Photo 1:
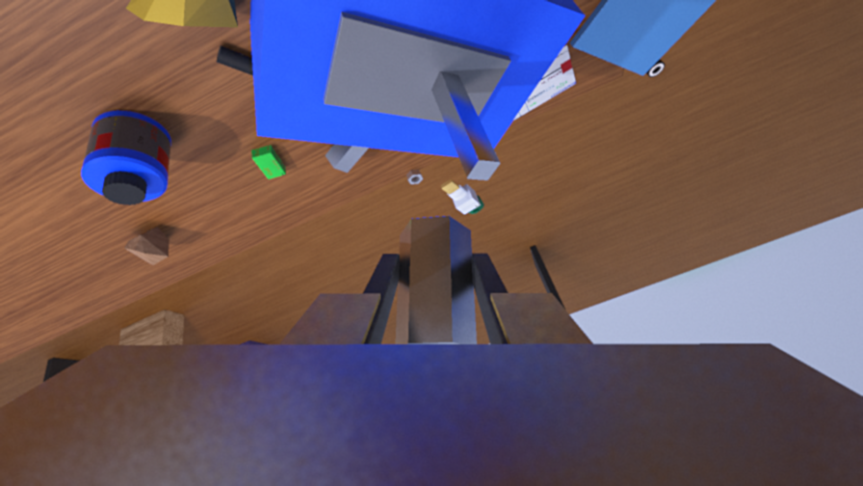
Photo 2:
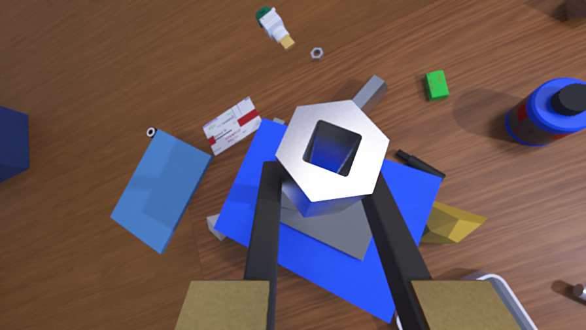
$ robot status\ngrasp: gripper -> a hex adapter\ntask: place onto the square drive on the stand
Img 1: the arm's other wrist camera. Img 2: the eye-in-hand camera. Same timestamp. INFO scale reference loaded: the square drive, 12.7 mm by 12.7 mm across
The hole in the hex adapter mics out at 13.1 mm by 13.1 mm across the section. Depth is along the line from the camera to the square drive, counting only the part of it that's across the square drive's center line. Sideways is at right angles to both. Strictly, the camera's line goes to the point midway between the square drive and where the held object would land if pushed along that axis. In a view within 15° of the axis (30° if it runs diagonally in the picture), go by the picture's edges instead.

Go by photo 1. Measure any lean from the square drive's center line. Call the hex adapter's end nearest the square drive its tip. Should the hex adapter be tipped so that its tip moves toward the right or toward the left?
Its tip should move toward the left.
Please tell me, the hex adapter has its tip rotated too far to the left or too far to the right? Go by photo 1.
Too far to the right.
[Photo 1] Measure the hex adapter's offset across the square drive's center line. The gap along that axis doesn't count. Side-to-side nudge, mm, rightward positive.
30.5 mm
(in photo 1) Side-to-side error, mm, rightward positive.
-30.5 mm
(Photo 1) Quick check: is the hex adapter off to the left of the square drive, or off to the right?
It's off to the left.
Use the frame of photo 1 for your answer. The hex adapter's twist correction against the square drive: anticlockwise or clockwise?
The twist correction is clockwise.
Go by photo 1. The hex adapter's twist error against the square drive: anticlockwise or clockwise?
The twist error is anticlockwise.
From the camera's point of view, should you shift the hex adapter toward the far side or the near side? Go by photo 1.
The far side
